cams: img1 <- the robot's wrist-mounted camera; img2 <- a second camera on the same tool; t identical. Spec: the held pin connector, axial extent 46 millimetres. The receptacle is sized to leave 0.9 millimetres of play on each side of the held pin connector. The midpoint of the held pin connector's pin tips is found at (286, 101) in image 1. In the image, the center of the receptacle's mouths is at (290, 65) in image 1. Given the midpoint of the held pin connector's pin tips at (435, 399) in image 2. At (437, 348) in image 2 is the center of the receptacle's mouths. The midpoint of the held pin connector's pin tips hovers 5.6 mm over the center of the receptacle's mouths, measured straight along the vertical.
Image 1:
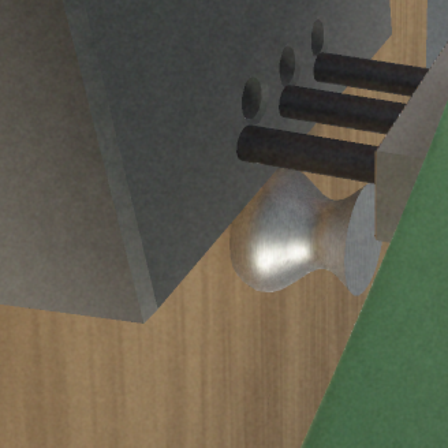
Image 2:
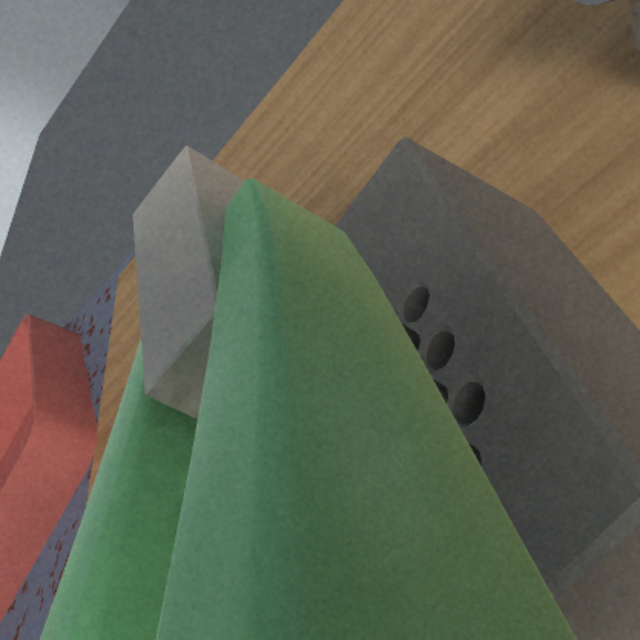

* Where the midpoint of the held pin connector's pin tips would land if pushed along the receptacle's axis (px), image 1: (249, 98)

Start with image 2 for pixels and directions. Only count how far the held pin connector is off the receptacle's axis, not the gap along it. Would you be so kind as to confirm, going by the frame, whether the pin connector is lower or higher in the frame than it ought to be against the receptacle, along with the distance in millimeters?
Lower, 7 mm

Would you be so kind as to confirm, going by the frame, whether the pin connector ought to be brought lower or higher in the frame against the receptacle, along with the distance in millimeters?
Higher, 7 mm
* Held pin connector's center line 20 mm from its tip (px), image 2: (328, 341)

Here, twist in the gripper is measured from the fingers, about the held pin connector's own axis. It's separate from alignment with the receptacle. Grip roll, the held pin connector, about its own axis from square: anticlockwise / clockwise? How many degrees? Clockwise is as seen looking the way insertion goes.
0°
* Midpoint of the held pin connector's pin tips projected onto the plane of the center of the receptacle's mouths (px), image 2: (465, 412)
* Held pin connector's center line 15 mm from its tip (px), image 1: (385, 117)

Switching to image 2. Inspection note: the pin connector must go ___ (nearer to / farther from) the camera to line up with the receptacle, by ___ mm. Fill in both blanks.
Farther from, 12 mm
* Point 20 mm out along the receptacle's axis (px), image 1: (409, 74)

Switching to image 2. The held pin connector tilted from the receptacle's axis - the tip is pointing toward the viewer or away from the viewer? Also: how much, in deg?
2° away

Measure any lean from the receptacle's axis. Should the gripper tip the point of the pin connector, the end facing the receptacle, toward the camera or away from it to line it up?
Toward the camera

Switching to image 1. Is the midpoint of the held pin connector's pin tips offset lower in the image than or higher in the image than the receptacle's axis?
Lower

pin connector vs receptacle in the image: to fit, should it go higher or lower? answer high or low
high

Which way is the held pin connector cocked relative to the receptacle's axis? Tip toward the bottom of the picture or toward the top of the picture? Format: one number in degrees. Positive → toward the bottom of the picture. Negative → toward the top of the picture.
-4

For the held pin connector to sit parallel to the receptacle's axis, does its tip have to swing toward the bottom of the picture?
Yes
